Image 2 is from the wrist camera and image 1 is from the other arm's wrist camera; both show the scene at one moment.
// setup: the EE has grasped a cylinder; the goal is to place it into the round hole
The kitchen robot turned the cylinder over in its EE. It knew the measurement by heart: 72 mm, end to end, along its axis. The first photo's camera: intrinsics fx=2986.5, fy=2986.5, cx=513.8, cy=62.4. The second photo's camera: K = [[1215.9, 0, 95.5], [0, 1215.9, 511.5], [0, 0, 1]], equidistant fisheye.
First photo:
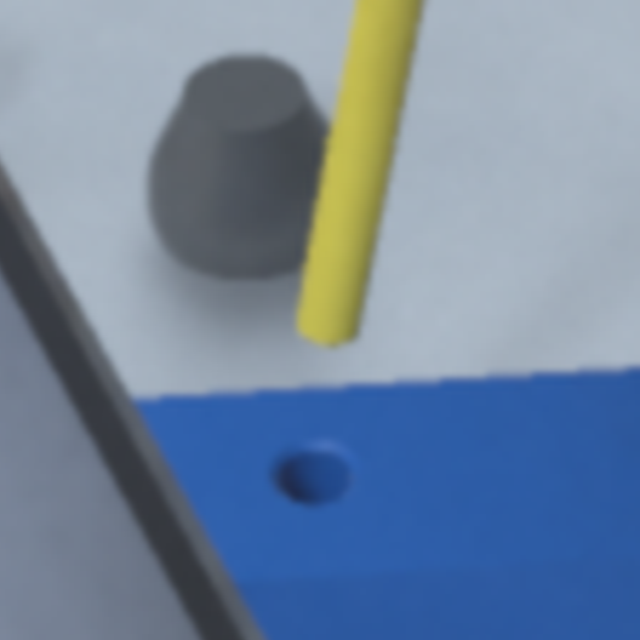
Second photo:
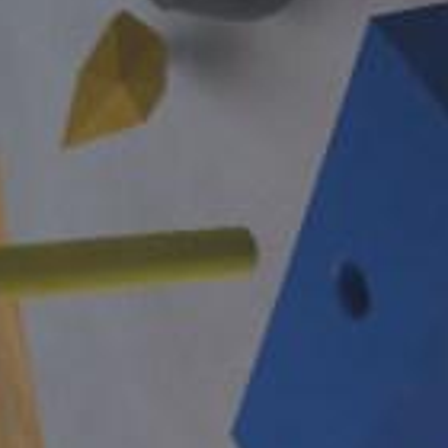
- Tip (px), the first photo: [327, 332]
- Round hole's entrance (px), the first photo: [314, 471]
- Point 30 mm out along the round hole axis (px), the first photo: [306, 203]
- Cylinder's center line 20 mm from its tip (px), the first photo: [364, 136]
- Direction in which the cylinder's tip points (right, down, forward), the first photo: [-0.18, 0.85, 0.49]
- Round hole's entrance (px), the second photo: [349, 287]
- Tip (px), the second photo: [248, 251]
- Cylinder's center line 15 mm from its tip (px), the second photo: [120, 262]
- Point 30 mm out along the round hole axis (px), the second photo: [99, 370]
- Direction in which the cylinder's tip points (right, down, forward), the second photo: [0.92, -0.16, 0.35]
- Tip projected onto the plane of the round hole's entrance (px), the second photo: [320, 229]
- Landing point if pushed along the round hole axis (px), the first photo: [329, 411]

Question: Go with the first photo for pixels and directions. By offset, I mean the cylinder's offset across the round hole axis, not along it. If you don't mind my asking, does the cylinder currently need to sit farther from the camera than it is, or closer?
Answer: closer

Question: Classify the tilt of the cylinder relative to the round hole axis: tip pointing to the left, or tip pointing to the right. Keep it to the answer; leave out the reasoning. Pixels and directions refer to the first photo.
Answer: Left

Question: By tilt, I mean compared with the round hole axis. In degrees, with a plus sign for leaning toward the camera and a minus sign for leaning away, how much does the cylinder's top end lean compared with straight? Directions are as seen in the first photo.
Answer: -7°

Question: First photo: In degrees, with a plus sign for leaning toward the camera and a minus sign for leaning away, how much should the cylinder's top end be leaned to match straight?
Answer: +7°

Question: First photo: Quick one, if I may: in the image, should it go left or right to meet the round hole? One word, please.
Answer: left

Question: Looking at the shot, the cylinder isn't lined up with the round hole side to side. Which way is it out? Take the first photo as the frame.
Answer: Right
